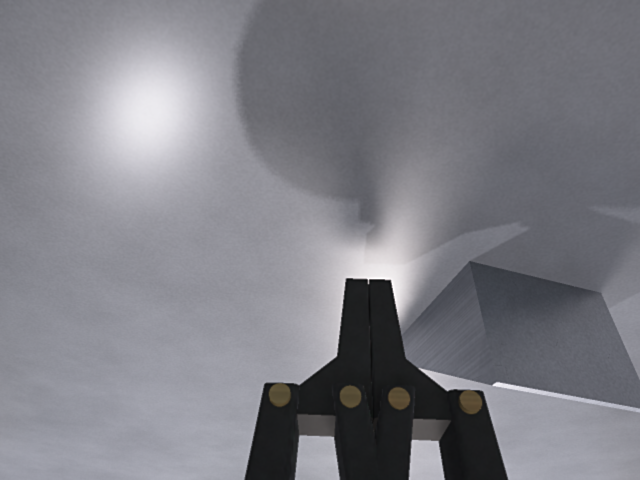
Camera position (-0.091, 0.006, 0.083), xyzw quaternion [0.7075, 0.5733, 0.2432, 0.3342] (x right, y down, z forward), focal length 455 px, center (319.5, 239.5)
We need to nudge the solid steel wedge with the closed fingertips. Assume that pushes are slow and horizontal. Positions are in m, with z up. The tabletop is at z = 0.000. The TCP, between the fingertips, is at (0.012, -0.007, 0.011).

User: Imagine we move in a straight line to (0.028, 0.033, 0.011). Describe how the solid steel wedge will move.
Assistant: It slides, and turns clockwise by about 35° (seen from above).

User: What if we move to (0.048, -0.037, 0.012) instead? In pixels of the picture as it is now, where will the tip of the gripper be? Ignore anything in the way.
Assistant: (294, 364)

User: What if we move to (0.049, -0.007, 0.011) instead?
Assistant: (383, 355)

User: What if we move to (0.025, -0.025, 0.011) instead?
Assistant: (315, 323)

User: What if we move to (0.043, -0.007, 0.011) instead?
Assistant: (380, 346)
